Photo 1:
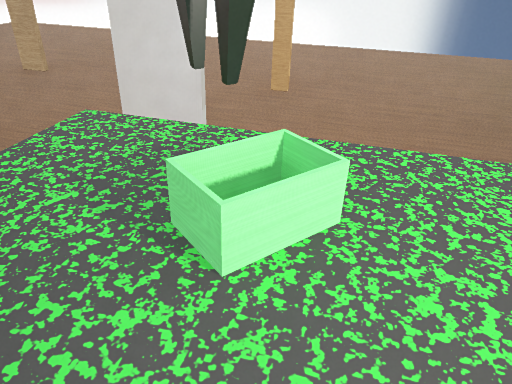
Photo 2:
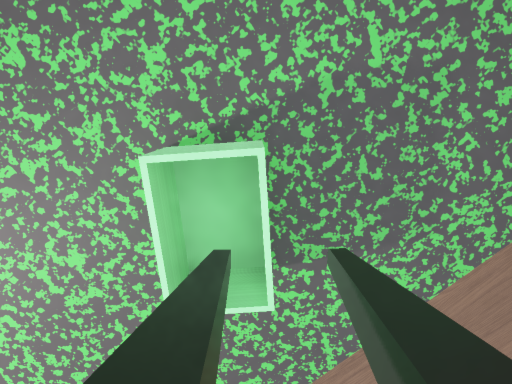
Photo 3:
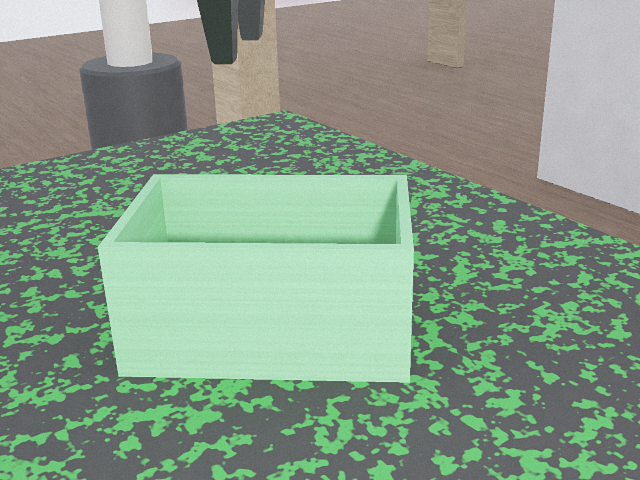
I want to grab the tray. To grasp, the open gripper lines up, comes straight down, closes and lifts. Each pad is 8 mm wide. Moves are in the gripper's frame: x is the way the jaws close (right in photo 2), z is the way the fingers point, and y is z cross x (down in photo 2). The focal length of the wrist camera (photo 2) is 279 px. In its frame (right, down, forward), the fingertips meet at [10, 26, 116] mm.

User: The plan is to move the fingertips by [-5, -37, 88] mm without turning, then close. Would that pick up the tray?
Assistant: No

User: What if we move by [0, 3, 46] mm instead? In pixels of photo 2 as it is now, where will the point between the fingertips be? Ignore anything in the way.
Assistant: [272, 221]

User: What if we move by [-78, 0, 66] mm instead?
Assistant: [148, 207]
